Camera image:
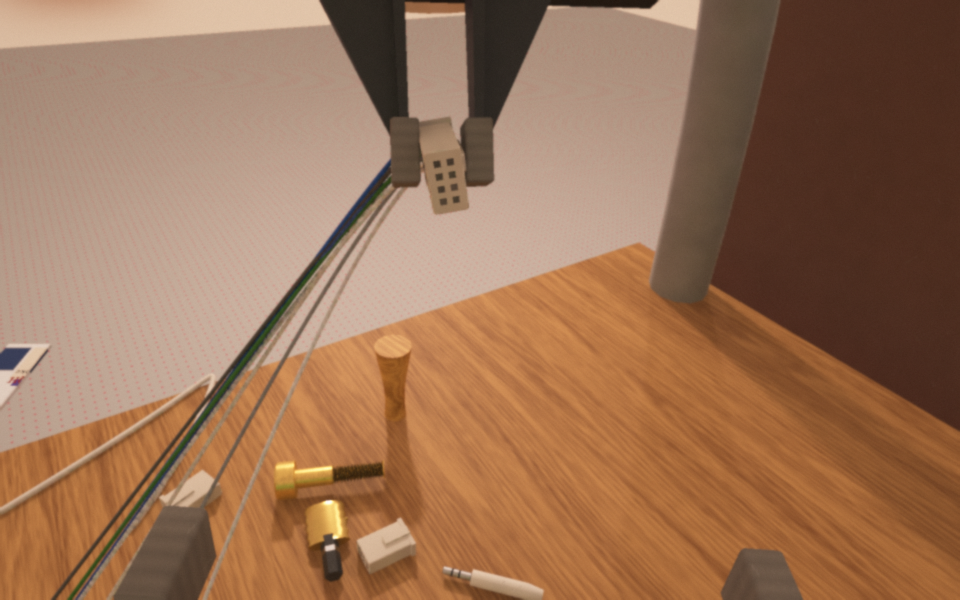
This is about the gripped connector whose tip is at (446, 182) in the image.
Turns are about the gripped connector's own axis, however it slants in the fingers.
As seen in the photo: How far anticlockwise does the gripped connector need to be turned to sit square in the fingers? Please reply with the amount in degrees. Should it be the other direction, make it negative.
-9.6
